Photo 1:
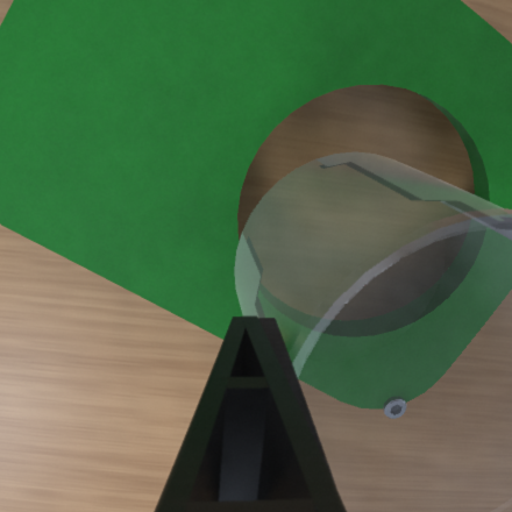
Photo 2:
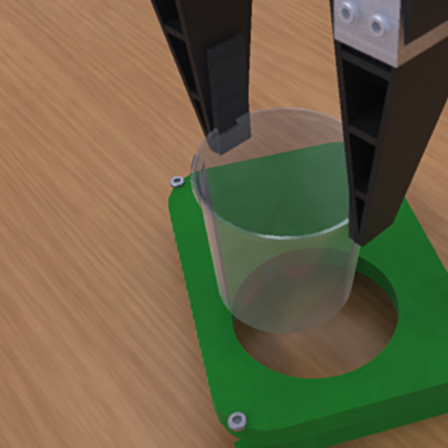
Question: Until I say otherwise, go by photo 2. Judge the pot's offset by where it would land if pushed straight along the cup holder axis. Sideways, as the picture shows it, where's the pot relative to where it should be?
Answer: Too far left

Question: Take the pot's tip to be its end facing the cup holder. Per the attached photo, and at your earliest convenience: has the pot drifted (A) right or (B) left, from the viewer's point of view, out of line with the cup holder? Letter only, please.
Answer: B

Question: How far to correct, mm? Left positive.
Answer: -9 mm

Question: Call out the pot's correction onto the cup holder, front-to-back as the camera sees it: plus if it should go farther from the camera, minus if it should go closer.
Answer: -3 mm

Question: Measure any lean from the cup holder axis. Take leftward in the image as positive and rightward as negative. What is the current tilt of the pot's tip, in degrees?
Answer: 3°

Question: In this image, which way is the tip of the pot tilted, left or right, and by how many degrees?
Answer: Left, 3 degrees

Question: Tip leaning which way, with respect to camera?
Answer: Away from the camera.
